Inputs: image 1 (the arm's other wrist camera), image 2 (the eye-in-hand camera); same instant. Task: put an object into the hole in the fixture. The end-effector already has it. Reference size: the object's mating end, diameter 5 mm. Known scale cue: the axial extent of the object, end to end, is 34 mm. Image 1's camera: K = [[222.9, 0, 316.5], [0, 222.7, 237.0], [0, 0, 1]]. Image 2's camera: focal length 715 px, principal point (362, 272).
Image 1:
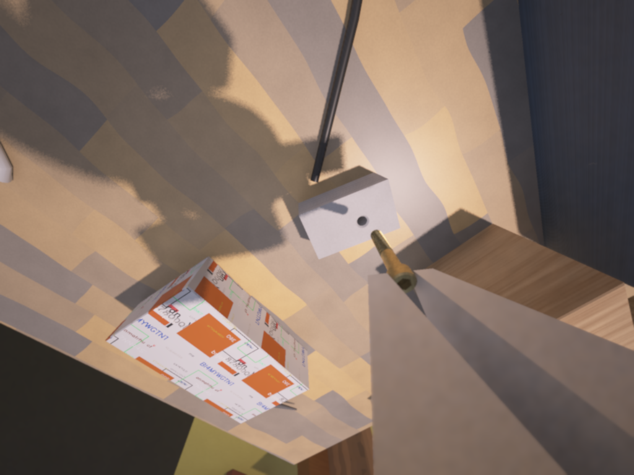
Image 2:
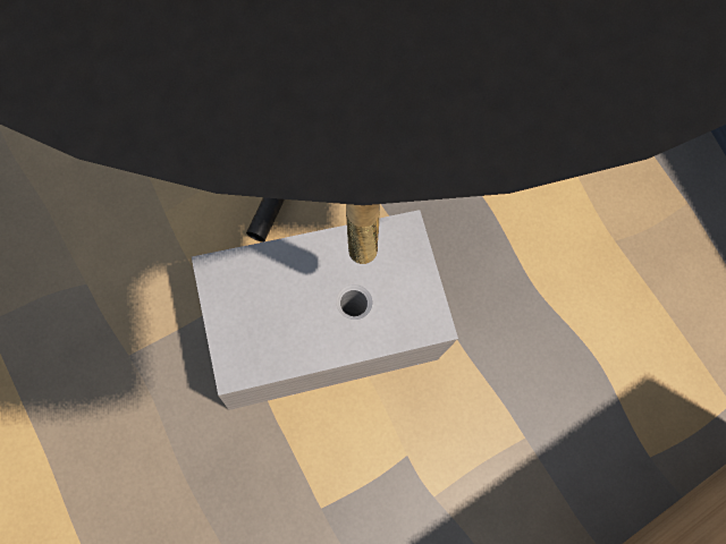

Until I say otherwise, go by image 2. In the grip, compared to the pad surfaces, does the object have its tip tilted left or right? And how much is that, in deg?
0 deg
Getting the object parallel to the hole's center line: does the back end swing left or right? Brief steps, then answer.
Tip at (362, 250)
10 mm back along its center line: (362, 229)
If it were straight, that would be at (368, 229)
The difference has a component of 5.3 px left
At about 6.45 px/mm, that's 5.3 / 6.45 = 0.8 mm
Its back end leans asin(0.8 / 10) = 5° that way, so its tip points right
Final answer: Right
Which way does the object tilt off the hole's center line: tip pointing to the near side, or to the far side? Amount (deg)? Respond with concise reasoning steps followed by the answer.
Tip at (362, 250)
10 mm back along its center line: (362, 229)
If it were straight, that would be at (368, 229)
The difference has a component of 1.6 px to the near side
At about 5.98 px/mm, that's 1.6 / 5.98 = 0.3 mm
Its back end leans asin(0.3 / 10) = 2° that way, so its tip points to the far side
Final answer: 2 deg to the far side
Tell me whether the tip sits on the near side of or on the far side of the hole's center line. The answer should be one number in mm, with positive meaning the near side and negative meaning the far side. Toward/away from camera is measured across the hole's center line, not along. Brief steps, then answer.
Image 2: tip at (362, 250), hole at (354, 302)
Image 1: tip at (376, 234), hole at (362, 221)
Let g be the gap along the axis, d the offset away from image 2's camera, and s the offset to the right in image 2
s ≈ -0.9 mm
In image 2 it looks 8.7 mm out along the axis: 0.28 g + 0.96 d + 0.01 s = 8.7
In image 1 it looks 7.9 mm out along the axis: 0.44 g - 0.63 d + 0.64 s = 7.9
Solving: g = 22.8 mm, d = 2.4 mm
Final answer: -2.4
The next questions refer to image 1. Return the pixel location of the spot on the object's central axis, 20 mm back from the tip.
(389, 258)
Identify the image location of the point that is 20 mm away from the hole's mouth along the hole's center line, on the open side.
(374, 237)
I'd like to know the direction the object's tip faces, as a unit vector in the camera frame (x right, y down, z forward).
[0.00, -0.43, 0.90]
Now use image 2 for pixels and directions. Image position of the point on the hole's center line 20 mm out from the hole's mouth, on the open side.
(363, 270)
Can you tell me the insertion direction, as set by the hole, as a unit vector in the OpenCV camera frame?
[-0.09, 0.31, 0.95]
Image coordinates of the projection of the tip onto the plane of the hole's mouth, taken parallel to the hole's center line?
(353, 289)
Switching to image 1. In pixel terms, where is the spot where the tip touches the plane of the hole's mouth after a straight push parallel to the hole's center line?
(361, 216)
